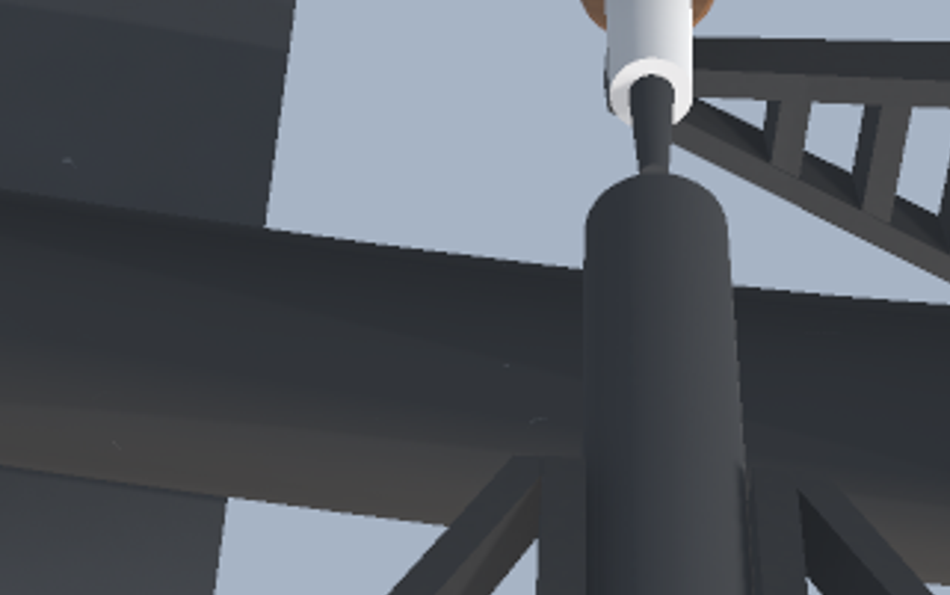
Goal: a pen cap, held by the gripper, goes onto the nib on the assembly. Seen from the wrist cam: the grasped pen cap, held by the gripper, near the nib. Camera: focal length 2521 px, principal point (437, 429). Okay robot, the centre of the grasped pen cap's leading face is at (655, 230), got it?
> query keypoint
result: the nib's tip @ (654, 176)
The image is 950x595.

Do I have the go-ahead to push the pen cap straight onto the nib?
Yes. It's lined up and straight, so slide it straight on.
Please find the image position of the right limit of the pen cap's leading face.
(727, 228)
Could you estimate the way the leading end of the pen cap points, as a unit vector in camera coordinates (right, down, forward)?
[0.05, -0.62, 0.78]
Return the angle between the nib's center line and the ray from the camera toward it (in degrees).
33
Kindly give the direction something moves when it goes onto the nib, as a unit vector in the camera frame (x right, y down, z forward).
[0.05, -0.62, 0.78]
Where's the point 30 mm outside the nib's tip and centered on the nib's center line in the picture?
(662, 451)
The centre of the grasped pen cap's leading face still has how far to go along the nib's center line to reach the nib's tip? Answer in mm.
6.6 mm
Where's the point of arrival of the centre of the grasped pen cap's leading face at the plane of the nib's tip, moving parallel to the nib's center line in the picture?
(654, 176)
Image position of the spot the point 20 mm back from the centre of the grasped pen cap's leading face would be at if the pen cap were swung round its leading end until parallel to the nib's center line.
(661, 416)
